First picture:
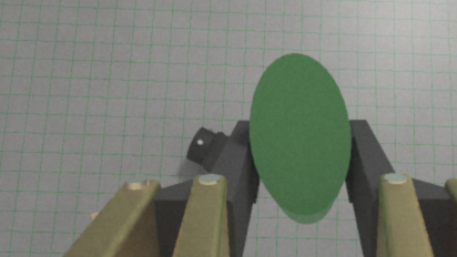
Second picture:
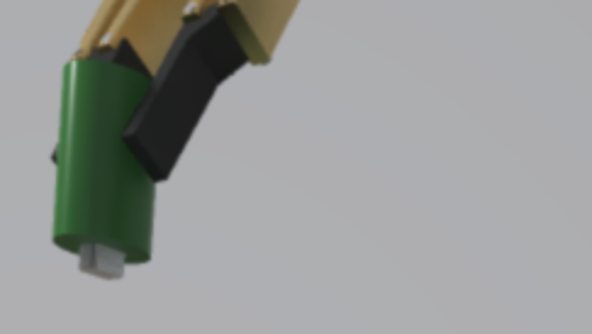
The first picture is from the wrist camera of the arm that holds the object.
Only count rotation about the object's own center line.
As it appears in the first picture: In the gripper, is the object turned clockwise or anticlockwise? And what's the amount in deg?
5.3 deg anticlockwise
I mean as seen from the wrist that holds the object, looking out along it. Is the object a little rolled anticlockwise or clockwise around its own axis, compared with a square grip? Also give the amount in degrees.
5.3 deg anticlockwise
